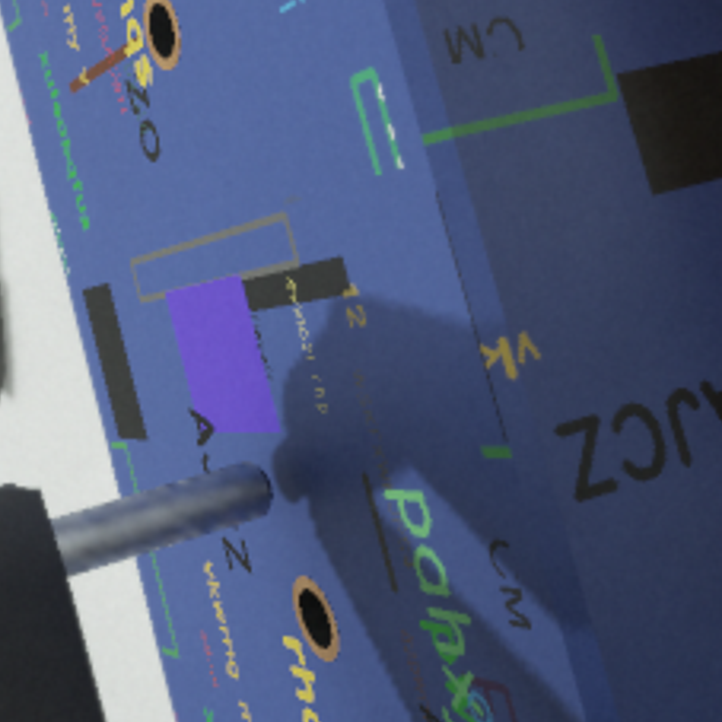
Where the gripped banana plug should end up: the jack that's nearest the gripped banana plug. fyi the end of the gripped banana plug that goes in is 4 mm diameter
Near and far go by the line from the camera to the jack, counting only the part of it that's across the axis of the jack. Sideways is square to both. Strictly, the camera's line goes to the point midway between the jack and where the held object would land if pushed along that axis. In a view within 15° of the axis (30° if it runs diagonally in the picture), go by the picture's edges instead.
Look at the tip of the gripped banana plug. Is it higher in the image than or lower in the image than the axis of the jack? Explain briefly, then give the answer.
Tip at (262,486), jack at (315,618)
Gap along the axis ≈ 1.6 mm
Pushed straight in, it lands at (282,480)
Its miss has a component of 141.9 px up in the image
Scale that way ≈ 14.87 px/mm
Offset = 141.9 / 14.87 = 9.5 mm
=> Higher
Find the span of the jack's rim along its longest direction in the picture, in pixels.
64
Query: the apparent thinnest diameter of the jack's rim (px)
25
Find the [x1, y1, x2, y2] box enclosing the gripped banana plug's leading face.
[252, 466, 272, 505]
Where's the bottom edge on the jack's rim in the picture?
(326,648)
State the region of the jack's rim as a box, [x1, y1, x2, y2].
[299, 588, 332, 648]
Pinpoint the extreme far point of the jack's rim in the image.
(303,620)
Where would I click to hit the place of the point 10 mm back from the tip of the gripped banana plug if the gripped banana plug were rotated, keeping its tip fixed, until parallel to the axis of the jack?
(134,524)
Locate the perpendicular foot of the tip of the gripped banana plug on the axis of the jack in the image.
(295,625)
